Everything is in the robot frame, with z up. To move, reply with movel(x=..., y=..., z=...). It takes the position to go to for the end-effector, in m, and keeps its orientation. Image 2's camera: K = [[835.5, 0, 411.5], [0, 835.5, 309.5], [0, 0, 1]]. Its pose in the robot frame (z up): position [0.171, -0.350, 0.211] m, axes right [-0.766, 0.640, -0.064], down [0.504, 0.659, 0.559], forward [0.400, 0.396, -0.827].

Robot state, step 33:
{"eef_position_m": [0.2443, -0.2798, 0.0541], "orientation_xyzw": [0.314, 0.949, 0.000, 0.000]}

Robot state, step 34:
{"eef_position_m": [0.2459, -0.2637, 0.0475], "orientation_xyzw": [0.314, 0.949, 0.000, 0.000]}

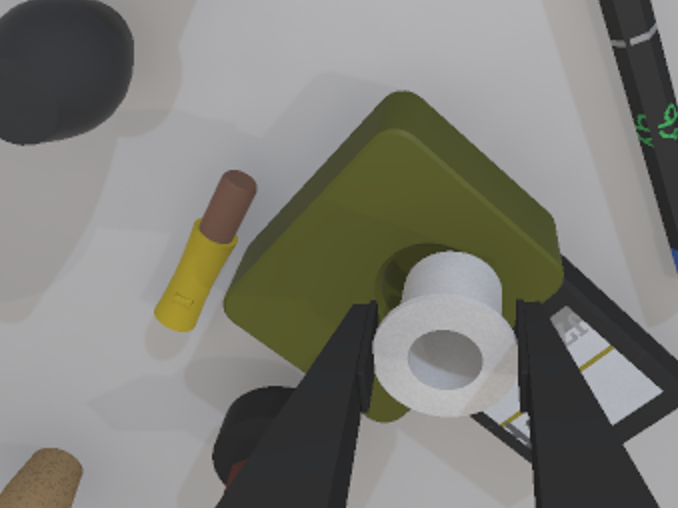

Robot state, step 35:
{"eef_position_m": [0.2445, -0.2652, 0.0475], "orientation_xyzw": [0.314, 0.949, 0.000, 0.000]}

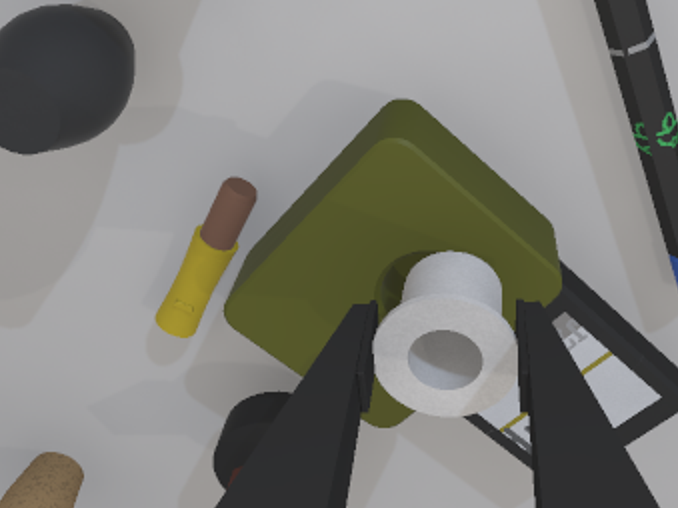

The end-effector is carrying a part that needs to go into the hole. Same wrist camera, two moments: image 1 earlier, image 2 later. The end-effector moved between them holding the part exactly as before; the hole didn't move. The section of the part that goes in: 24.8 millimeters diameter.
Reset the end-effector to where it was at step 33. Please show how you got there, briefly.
Now at [0.2445, -0.2652, 0.0475]
Move by [-0.0002, -0.0146, 0.0066]
x: 0.2445 - 0.0002 = 0.2443
y: -0.2652 - 0.0146 = -0.2798
z: 0.0475 + 0.0066 = 0.0541
Answer: movel(x=0.2443, y=-0.2798, z=0.0541)

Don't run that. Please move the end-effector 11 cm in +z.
movel(x=0.2445, y=-0.2652, z=0.1575)
